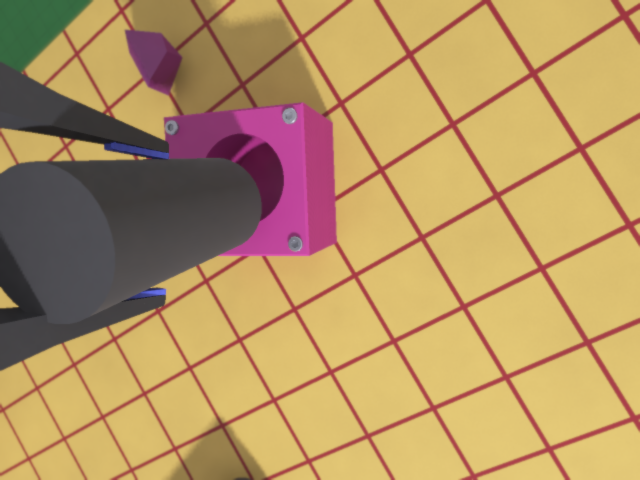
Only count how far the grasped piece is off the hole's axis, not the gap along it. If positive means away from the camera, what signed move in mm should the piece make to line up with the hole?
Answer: -3.9 mm
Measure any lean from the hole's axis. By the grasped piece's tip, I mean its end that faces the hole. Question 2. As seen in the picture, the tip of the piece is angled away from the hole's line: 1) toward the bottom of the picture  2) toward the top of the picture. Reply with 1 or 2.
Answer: 2
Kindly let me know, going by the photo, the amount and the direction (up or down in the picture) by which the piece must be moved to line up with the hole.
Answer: Up, 10.7 mm
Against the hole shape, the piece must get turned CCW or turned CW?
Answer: CCW
